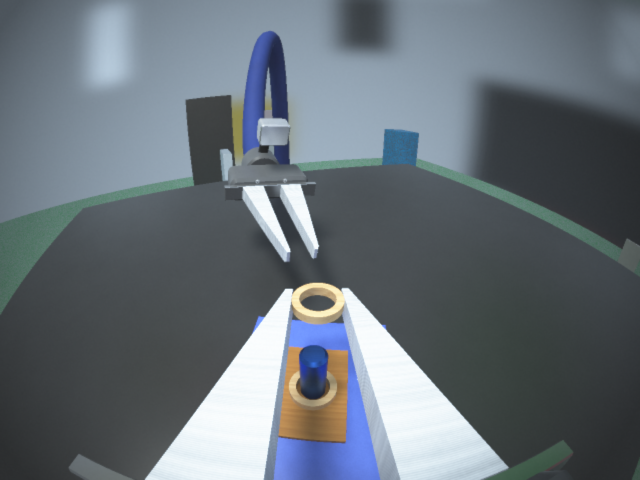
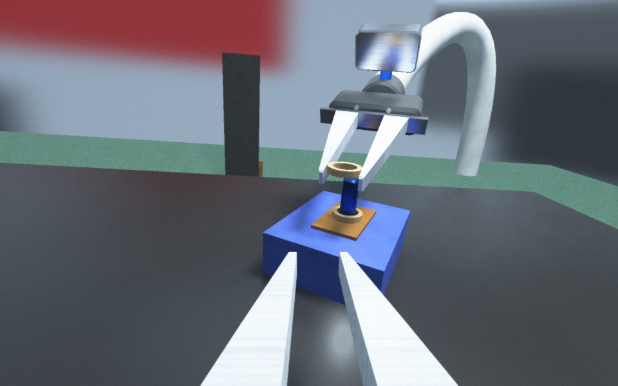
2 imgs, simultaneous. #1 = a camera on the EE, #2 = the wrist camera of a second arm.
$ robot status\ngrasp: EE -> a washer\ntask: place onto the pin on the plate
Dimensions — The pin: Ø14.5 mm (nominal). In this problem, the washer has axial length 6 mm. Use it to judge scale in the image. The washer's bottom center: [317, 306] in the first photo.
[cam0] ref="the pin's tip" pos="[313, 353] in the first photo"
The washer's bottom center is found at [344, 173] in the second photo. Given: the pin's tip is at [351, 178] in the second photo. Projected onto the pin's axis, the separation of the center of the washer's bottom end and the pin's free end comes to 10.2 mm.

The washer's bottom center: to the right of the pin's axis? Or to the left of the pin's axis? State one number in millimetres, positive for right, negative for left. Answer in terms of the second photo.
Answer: -7
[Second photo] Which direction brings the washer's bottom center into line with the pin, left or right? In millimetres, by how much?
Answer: right, 7 mm
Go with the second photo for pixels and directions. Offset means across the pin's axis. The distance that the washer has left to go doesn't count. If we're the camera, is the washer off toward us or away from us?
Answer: toward us
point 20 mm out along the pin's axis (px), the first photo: [314, 326]
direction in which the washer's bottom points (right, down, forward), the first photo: [0.00, 0.89, 0.45]
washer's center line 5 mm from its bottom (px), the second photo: [344, 166]
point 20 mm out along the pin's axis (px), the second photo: [354, 155]
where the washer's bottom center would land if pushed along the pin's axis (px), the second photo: [342, 185]
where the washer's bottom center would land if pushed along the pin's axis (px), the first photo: [317, 320]
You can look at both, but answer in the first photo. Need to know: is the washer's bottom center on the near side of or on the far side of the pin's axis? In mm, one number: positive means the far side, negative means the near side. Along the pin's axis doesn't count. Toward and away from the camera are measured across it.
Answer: 24
